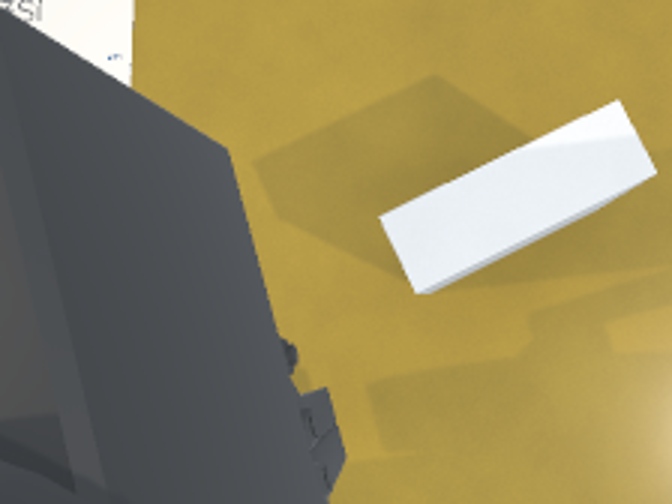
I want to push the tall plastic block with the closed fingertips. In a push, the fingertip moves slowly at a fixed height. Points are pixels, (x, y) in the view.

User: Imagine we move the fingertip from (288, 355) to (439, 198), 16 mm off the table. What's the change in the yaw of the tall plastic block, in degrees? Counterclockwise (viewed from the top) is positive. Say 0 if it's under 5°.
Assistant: -16
